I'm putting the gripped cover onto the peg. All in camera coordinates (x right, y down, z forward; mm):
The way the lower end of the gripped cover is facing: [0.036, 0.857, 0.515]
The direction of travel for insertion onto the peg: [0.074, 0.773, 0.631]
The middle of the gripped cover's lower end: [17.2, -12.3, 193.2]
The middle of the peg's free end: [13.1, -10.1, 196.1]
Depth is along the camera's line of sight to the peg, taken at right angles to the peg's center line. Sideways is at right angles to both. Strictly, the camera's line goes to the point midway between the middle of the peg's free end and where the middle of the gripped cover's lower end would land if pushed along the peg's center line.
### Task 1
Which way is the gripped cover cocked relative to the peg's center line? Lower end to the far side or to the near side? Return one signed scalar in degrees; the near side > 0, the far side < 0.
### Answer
+8
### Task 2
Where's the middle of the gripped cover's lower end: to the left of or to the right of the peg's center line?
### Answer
right
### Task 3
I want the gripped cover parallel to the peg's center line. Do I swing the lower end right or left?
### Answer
right
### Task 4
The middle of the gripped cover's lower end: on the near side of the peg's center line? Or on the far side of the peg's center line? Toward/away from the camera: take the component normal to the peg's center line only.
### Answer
near side
